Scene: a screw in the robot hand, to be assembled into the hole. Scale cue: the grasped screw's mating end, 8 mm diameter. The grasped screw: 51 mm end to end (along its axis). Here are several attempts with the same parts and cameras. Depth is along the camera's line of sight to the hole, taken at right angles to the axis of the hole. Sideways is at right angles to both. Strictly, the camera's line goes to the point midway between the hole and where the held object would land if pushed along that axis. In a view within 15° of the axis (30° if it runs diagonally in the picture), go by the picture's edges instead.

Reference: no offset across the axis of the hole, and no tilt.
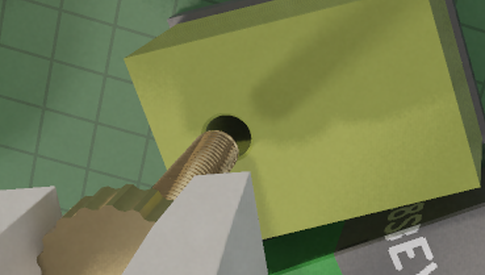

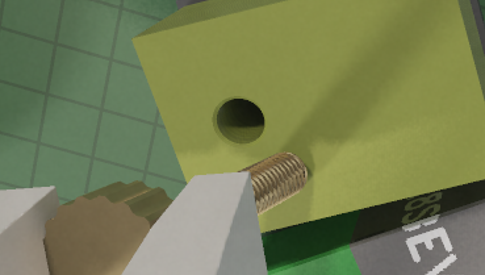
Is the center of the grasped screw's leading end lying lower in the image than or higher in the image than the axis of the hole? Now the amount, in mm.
8.8 mm lower
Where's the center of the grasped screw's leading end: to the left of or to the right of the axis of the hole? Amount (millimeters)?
8.0 mm right
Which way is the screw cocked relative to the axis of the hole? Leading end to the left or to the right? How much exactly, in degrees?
15° right
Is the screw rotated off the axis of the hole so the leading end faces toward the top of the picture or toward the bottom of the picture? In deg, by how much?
5° down
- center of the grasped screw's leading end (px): x=288, y=172
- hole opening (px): x=240, y=122

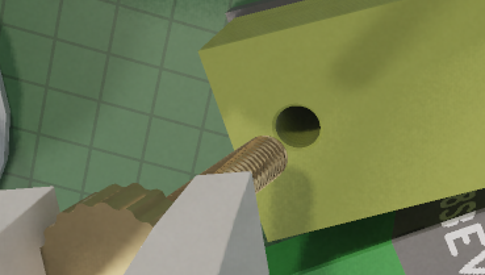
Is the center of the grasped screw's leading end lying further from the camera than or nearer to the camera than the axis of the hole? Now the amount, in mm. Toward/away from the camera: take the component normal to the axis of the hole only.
2.6 mm further
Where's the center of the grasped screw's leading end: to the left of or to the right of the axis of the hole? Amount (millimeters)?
2.3 mm left
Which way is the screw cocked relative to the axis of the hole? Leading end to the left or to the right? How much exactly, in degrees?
12° right
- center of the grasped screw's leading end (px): x=267, y=155
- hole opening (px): x=297, y=127

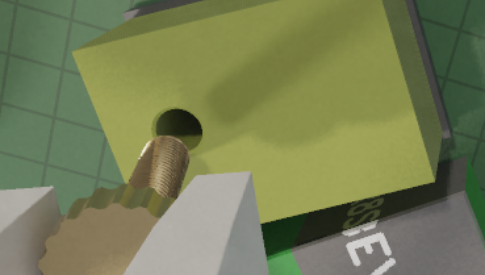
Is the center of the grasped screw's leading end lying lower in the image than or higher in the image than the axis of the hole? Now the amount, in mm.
2.1 mm lower
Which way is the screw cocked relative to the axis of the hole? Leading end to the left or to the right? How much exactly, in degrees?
10° left
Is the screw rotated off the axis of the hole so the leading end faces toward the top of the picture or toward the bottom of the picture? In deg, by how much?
1° down
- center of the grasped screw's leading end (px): x=166, y=155
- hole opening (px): x=178, y=131

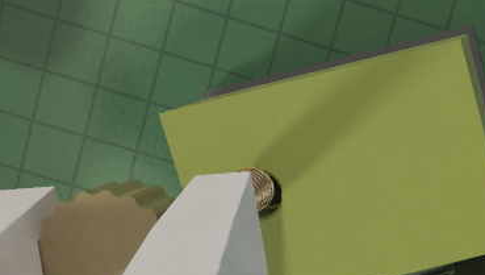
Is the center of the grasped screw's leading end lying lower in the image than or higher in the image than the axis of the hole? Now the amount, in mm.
1.8 mm higher
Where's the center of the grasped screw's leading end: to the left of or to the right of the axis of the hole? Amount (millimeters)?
0.0 mm
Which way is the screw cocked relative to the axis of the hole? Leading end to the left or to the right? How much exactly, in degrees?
7° right
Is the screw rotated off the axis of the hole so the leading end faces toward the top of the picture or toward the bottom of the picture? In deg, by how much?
0°
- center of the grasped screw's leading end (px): x=253, y=188
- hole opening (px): x=258, y=195

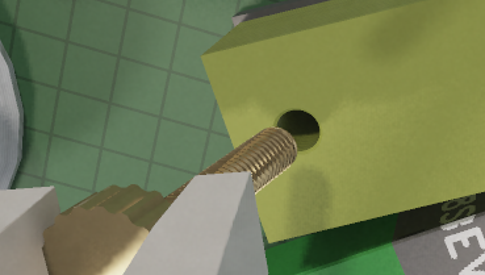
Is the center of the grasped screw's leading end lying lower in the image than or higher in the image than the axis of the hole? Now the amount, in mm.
2.3 mm higher
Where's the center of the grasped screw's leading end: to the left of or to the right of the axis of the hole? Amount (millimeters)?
0.3 mm left
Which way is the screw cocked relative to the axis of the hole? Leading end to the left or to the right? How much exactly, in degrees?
13° right
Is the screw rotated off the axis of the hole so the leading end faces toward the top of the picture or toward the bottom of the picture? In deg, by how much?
1° up
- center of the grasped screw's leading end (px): x=277, y=147
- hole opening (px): x=297, y=131

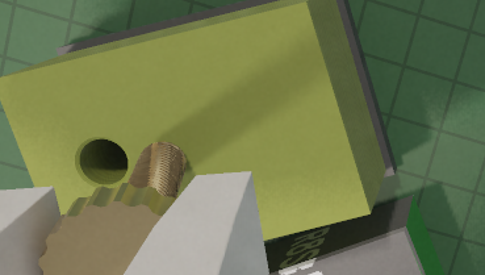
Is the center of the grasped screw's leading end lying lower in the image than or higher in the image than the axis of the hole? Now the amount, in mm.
0.1 mm higher
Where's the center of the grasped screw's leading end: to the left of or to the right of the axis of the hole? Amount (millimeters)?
10.7 mm right
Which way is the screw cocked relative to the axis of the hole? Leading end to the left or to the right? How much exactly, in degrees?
10° left
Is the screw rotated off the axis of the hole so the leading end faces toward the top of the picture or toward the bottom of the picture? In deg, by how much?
2° up
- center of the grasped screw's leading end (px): x=163, y=162
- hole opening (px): x=102, y=162

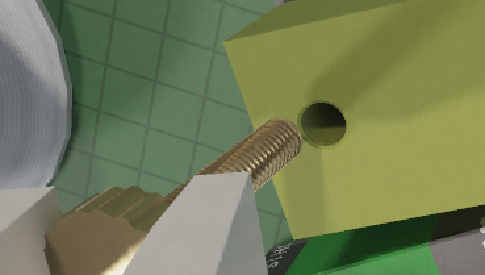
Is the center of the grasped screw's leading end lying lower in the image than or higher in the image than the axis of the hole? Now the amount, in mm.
0.3 mm lower
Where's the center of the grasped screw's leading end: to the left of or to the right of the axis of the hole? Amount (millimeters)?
5.3 mm left
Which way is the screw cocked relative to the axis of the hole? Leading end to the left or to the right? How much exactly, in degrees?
7° right
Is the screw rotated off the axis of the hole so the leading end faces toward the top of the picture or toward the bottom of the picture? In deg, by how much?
1° up
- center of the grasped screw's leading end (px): x=282, y=138
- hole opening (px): x=322, y=125
